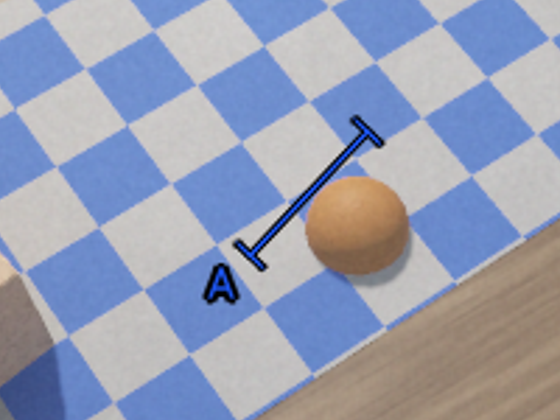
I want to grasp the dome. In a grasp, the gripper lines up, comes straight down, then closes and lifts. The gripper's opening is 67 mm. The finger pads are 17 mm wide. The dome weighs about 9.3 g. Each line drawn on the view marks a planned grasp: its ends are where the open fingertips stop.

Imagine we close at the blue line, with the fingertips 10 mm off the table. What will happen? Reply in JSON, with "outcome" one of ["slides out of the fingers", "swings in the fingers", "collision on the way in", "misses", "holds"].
{"outcome": "slides out of the fingers"}
